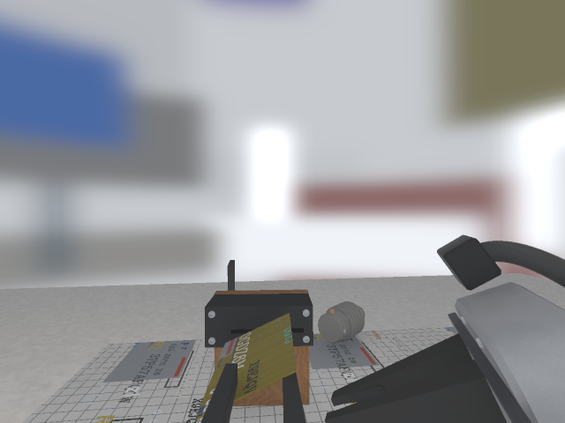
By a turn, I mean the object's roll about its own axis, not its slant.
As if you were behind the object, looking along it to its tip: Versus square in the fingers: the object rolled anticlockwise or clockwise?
Anticlockwise
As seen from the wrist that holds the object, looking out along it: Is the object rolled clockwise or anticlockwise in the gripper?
Anticlockwise
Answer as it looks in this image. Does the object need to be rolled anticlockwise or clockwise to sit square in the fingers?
Clockwise
